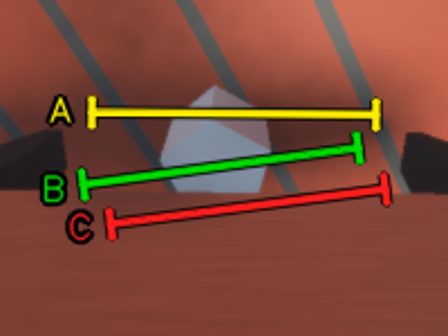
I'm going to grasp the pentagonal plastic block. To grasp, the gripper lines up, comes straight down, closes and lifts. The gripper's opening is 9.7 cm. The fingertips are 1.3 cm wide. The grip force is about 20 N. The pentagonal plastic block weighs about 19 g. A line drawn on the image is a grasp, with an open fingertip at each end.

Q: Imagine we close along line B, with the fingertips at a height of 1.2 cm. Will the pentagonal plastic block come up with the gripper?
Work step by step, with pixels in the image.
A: Open fingertips: [83, 184] and [358, 147]
Way in: clear.
The fingers overlap it by 1.7 cm from their tips.
Width at the pads: 3.0 cm
Once gripped, the pads press on it about 20° from head-on.
Weight: about 19 g
Center of mass: [218, 148], 1.0 cm horizontally from the middle of where it's gripped
The pads can hold that.
Answer: Yes
